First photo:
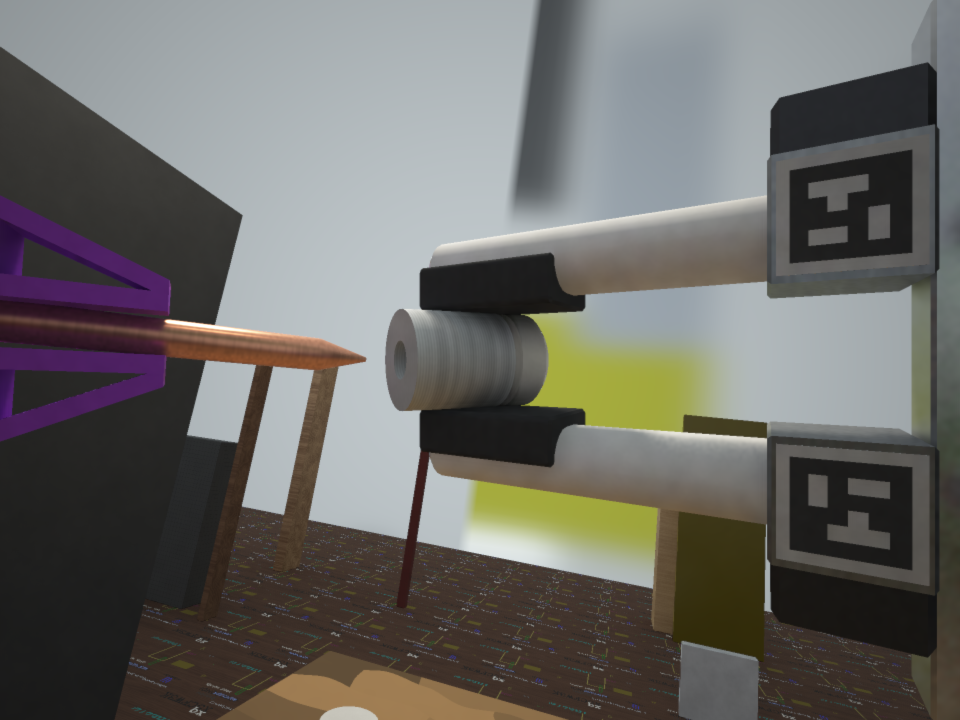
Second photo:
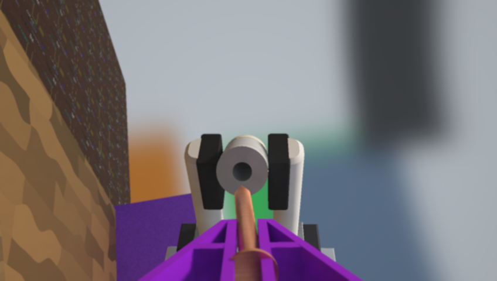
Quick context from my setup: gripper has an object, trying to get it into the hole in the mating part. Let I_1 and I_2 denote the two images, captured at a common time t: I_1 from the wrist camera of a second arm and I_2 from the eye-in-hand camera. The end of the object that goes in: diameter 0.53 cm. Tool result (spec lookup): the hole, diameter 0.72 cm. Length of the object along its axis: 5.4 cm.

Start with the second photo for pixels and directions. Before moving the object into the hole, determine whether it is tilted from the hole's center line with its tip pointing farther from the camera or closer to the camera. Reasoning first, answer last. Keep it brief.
Tip at (241, 186)
50 mm back along its center line: (250, 265)
If it were straight, that would be at (227, 250)
The difference has a component of 10.3 px farther from the camera
At about 4.17 px/mm, that's 10.3 / 4.17 = 2.5 mm
Its back end leans asin(2.5 / 50) = 3° that way, so its tip points closer to the camera
Answer: Closer

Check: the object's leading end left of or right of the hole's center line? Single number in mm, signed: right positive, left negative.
0.9

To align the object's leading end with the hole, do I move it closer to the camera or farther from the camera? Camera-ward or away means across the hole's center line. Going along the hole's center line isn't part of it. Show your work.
The second photo: tip at (241, 186), hole at (242, 171)
The first photo: tip at (365, 359), hole at (399, 360)
Let g be the gap along the axis, d the offset away from the second photo's camera, and s the offset to the right in the second photo
s ≈ 0.9 mm
In the second photo it looks 5.1 mm out along the axis: 0.25 g + 0.97 d - 0.01 s = 5.1
In the first photo it looks 5.8 mm out along the axis: 0.95 g - 0.3 d - 0.07 s = 5.8
Solving: g = 7.2 mm, d = 3.4 mm
Answer: Closer

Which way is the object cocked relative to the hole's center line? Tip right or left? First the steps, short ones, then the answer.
Tip at (241, 186)
50 mm back along its center line: (250, 265)
If it were straight, that would be at (227, 250)
The difference has a component of 26.6 px right
At about 4.48 px/mm, that's 26.6 / 4.48 = 5.9 mm
Its back end leans asin(5.9 / 50) = 7° that way, so its tip points left
Answer: Left
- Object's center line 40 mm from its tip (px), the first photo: (63, 326)
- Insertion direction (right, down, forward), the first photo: [0.89, 0.00, 0.46]
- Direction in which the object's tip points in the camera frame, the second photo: [-0.06, -0.24, 0.97]
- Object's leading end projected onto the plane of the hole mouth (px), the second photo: (242, 180)
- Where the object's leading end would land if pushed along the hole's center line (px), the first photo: (406, 359)

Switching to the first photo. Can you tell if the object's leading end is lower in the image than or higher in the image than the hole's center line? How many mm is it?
Higher, 0.1 mm

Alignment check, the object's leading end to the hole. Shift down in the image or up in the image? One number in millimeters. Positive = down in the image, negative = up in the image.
0.1
